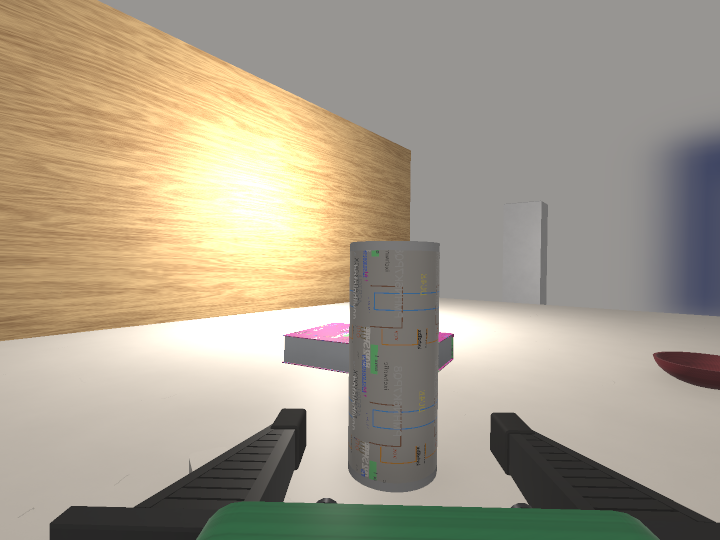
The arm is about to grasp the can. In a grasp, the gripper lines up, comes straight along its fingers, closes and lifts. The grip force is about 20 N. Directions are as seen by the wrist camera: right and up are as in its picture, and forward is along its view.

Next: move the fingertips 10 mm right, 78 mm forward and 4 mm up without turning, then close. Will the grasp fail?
Yes.

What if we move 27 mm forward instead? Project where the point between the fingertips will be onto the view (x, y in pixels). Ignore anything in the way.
(391, 401)

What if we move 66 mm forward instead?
(384, 374)

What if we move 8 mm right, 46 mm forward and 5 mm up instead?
(405, 376)

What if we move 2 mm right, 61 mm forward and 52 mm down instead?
(389, 484)

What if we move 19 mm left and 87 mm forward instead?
(348, 364)

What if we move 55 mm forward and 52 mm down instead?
(386, 490)

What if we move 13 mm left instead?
(358, 429)

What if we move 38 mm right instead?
(512, 429)
